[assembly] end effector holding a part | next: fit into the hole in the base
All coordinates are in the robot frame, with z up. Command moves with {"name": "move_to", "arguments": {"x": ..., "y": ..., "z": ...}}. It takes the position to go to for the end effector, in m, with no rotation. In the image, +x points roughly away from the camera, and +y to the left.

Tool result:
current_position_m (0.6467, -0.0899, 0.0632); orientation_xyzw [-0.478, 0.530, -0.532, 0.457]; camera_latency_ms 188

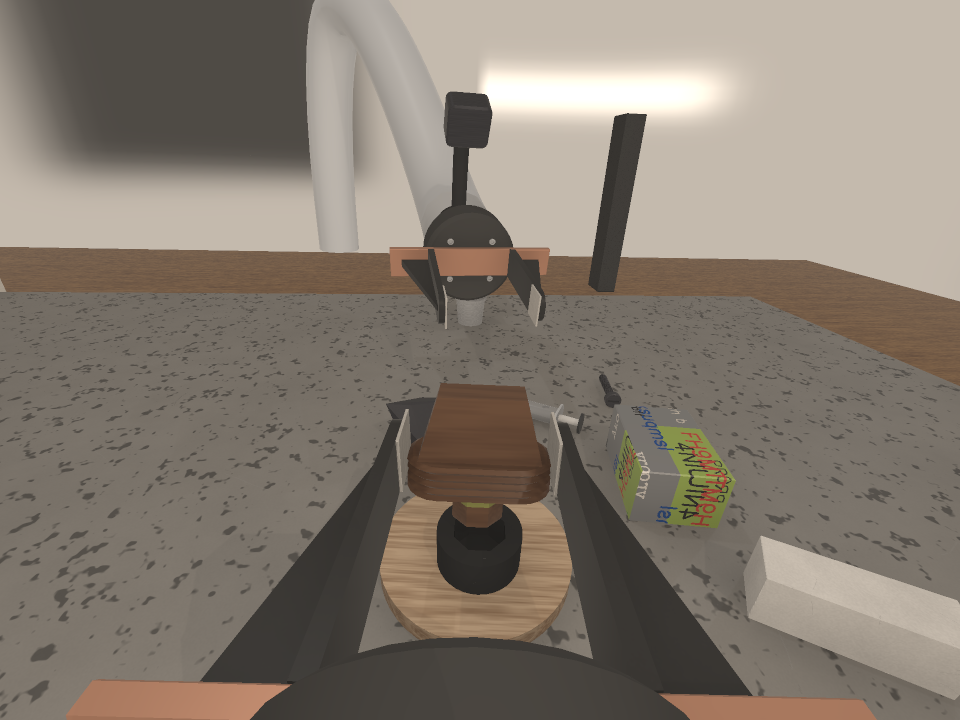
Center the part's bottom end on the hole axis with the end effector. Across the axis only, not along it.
{"name": "move_to", "arguments": {"x": 0.6449, "y": -0.0911, "z": 0.0632}}
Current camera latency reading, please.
188 ms
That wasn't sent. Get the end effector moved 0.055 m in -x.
{"name": "move_to", "arguments": {"x": 0.5917, "y": -0.0899, "z": 0.0632}}
